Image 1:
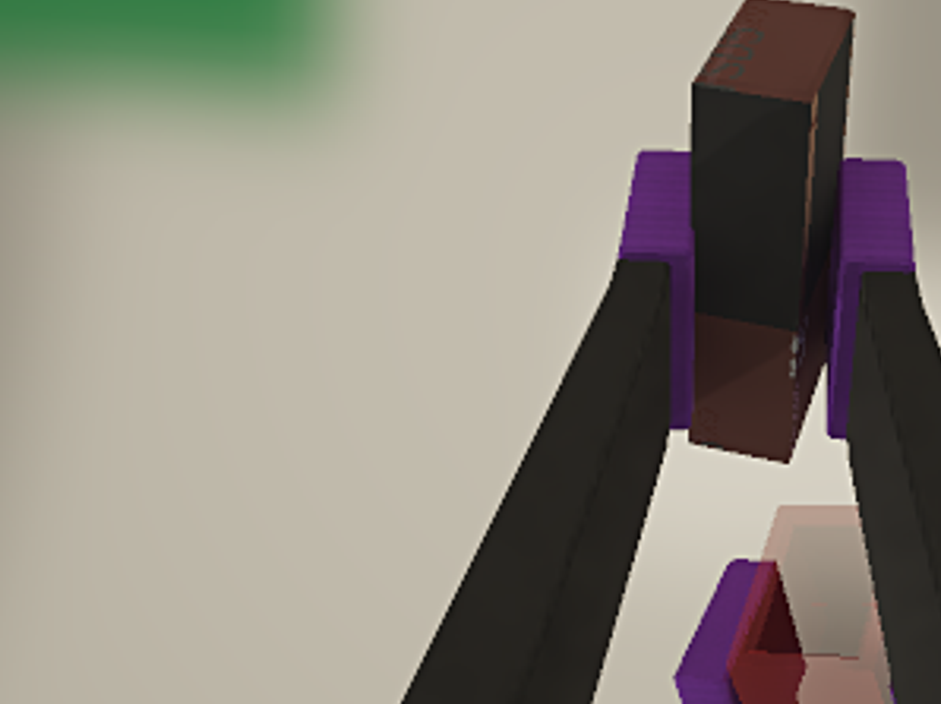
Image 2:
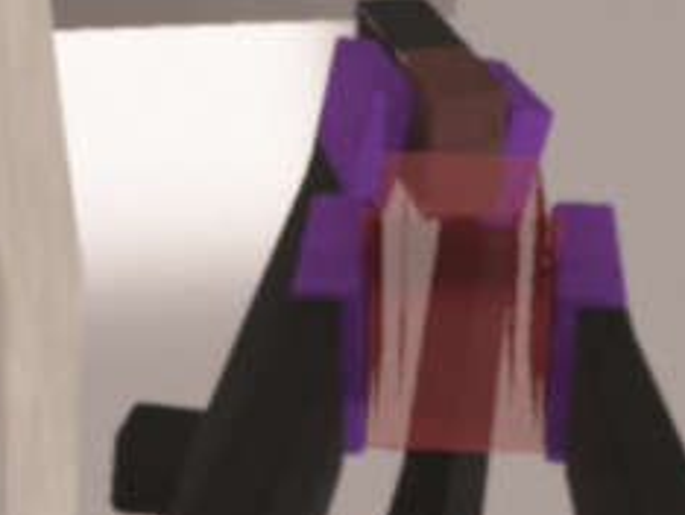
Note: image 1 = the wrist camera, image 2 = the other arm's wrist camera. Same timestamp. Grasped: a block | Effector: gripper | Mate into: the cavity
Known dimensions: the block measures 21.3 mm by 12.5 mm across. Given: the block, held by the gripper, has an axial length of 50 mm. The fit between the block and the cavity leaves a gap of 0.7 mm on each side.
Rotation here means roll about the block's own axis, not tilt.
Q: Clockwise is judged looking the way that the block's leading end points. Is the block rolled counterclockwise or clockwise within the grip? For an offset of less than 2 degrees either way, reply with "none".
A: Clockwise

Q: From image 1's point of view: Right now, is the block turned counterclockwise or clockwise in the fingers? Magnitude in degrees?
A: 13 degrees clockwise

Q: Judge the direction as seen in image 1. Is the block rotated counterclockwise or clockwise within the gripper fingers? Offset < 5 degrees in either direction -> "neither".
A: Clockwise
